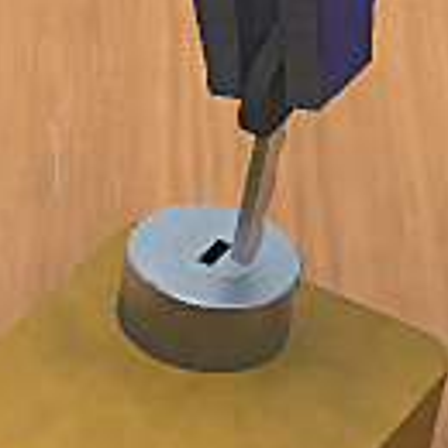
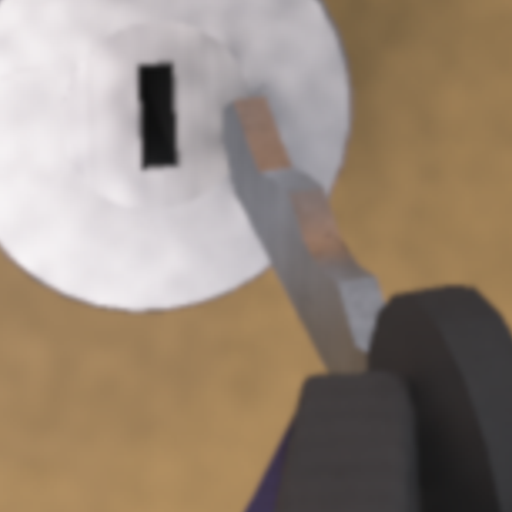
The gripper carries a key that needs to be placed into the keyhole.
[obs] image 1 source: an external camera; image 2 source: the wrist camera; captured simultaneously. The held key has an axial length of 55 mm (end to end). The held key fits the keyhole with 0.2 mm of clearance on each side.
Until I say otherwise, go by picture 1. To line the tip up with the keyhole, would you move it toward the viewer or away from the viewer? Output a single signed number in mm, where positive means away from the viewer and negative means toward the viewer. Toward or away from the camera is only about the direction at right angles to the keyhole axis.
3
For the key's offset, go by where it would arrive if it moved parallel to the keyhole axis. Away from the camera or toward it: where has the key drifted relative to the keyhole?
Toward it
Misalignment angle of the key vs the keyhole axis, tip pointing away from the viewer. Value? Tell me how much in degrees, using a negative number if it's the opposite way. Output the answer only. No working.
14
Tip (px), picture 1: [244, 259]
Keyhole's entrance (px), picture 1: [214, 253]
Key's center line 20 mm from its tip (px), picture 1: [262, 175]
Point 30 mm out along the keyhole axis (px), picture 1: [243, 93]
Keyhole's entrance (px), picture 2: [157, 115]
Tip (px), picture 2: [238, 122]
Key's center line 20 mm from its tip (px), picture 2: [321, 269]
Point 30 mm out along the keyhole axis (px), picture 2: [209, 243]
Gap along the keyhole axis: 2 mm
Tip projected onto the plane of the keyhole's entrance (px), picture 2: [235, 116]
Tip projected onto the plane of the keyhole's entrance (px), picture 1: [243, 267]
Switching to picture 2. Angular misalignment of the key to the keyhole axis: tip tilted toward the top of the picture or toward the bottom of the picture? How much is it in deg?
13° up
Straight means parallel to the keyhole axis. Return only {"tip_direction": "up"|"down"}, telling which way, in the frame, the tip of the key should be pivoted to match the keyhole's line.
{"tip_direction": "down"}
